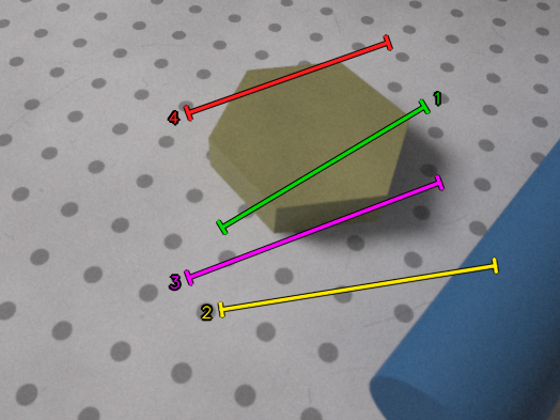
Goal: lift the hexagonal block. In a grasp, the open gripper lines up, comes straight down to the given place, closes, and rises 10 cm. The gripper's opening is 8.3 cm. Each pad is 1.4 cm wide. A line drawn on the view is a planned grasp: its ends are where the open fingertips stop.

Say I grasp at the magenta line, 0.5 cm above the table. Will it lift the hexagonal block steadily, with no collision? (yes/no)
no
